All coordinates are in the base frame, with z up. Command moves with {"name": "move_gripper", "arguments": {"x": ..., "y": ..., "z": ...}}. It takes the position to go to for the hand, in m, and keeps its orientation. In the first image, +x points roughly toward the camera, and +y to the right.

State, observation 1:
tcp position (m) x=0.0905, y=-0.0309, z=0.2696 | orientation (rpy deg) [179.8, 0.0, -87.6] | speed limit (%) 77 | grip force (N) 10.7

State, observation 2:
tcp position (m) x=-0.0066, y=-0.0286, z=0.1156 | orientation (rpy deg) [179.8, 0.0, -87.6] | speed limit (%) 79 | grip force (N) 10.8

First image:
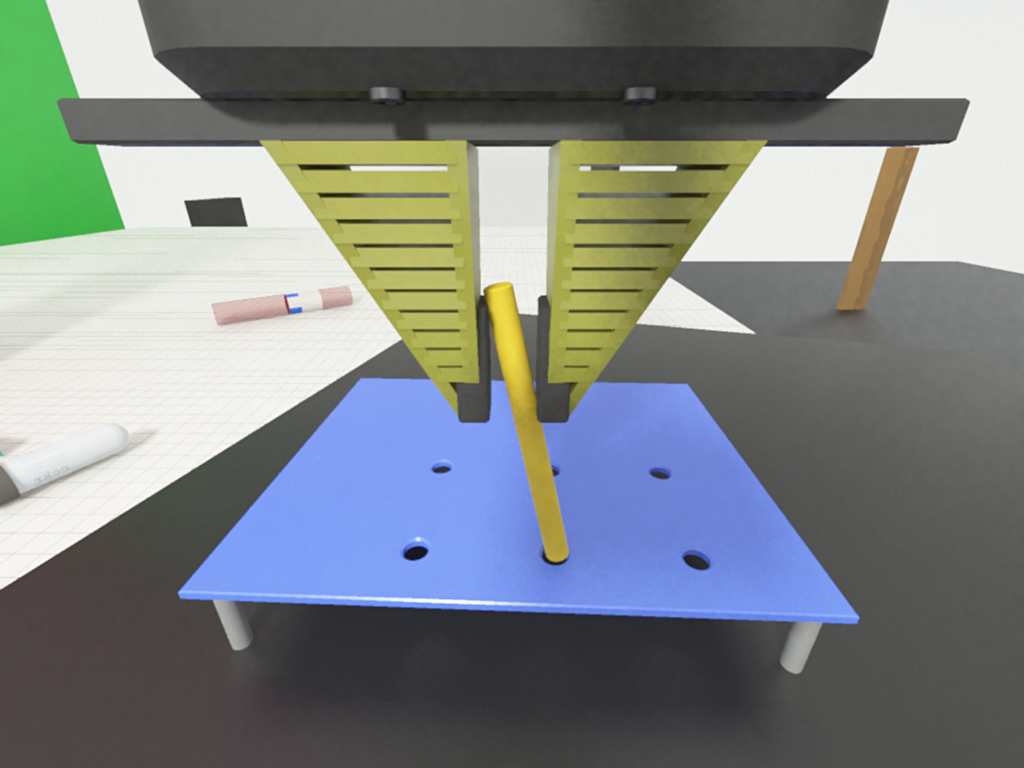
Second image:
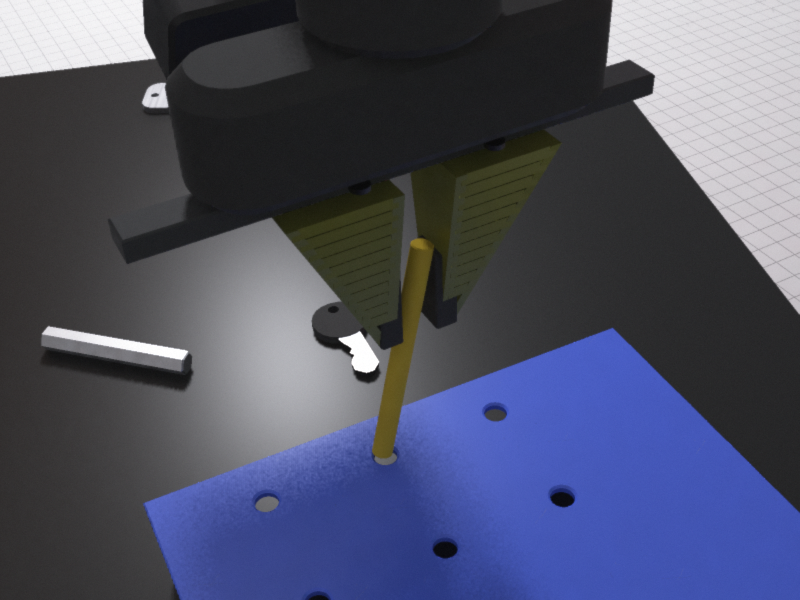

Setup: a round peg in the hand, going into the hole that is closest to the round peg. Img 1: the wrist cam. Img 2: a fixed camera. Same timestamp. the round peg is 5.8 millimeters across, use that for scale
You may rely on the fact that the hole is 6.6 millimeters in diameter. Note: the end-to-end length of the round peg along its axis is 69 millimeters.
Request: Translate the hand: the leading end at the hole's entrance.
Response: {"name": "move_gripper", "arguments": {"x": -0.0072, "y": -0.0293, "z": 0.1149}}
